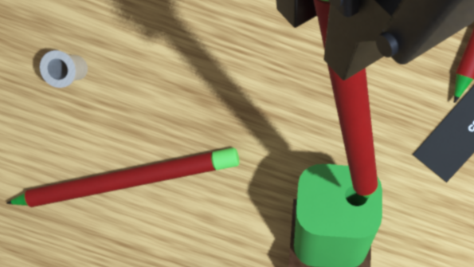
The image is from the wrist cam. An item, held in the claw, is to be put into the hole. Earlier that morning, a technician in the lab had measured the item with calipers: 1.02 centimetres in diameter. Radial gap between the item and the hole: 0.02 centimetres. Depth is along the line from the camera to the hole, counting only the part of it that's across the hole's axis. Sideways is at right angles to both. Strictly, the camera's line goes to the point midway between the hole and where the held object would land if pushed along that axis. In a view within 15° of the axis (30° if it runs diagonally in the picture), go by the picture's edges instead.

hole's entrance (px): (356, 195)
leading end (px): (367, 197)
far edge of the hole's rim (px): (359, 186)
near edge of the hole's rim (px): (353, 205)
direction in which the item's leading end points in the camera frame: [0.21, 0.40, 0.89]
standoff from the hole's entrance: 16.9 mm
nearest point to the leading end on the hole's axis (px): (361, 179)
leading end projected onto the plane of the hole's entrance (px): (361, 213)

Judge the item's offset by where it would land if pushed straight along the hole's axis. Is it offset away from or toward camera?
Toward

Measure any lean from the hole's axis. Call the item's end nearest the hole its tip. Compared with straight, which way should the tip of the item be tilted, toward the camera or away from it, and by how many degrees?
Toward the camera, 4.5°

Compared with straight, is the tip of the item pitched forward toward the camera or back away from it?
The tip is pitched back away from the camera.

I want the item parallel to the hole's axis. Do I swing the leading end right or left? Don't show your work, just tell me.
left

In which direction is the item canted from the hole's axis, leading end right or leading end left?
right
